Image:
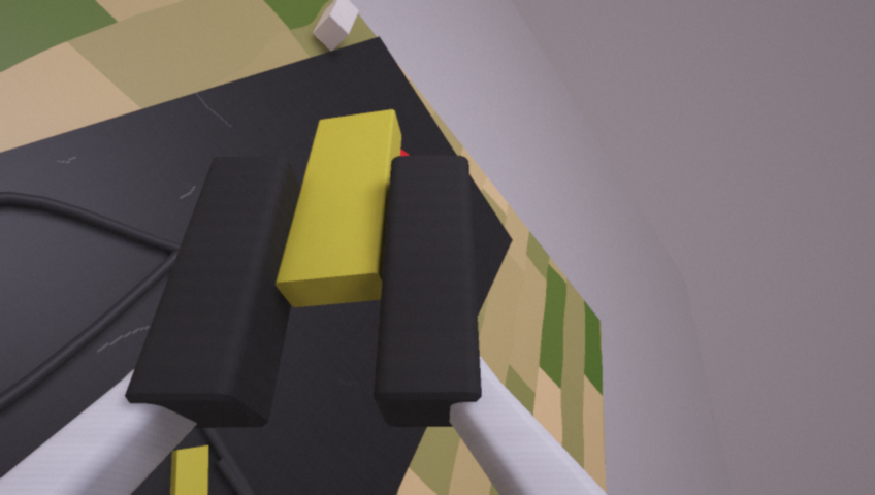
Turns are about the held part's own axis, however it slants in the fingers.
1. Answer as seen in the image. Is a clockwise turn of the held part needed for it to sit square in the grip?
yes
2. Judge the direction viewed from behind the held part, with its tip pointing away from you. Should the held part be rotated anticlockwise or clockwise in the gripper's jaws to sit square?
clockwise
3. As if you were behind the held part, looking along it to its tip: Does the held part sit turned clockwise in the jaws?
no
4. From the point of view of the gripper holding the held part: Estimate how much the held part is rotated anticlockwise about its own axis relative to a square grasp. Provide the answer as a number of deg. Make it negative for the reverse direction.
9
